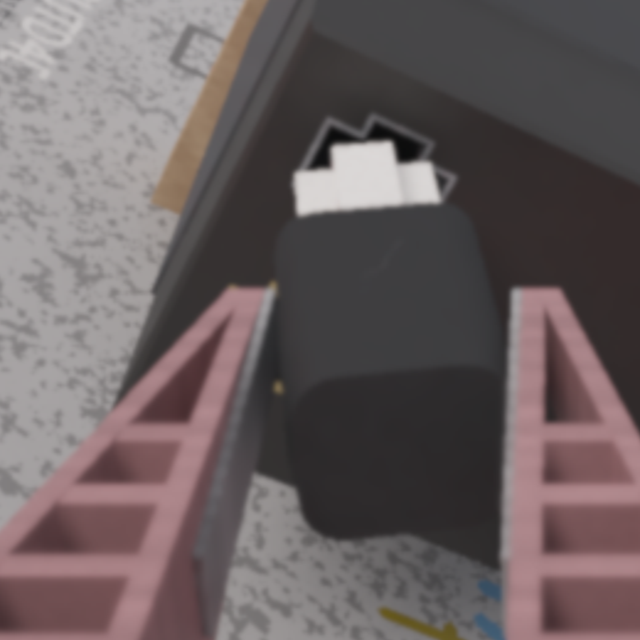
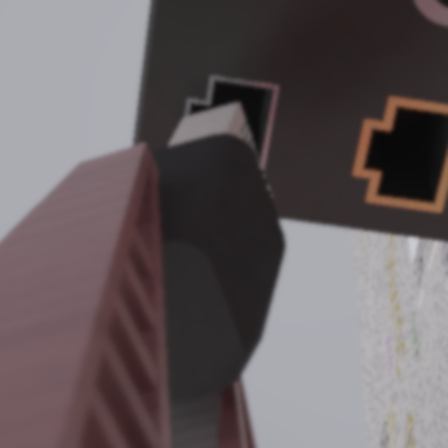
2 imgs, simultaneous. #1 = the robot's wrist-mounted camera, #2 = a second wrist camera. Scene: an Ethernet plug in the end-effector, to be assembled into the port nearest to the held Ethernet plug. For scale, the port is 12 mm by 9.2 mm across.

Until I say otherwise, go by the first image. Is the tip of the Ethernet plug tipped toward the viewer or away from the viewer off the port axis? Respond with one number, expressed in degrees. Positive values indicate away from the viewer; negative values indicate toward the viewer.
5.9

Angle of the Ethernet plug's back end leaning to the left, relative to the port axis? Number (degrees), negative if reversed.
-8.8

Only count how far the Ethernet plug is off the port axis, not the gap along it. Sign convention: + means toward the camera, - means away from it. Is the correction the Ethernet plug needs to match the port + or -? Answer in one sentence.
The correction is -.

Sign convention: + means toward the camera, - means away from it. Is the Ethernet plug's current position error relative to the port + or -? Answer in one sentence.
The error is +.

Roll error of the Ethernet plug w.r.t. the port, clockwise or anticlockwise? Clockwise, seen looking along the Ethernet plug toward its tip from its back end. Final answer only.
Anticlockwise

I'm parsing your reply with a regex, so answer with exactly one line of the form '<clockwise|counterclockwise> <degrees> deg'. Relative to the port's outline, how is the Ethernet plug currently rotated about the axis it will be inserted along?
counterclockwise 28.2 deg
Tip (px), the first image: (364, 200)
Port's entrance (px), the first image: (374, 180)
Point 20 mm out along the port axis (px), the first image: (350, 303)
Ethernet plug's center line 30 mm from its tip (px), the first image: (393, 384)
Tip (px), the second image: (228, 156)
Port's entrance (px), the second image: (236, 129)
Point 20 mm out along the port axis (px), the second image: (230, 224)
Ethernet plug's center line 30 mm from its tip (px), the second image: (176, 278)
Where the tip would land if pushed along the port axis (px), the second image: (230, 133)
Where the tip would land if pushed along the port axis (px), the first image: (370, 172)

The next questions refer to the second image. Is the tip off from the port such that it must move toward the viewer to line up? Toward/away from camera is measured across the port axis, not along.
Yes

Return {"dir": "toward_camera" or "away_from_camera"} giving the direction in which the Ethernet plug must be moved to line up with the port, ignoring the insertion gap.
{"dir": "toward_camera"}
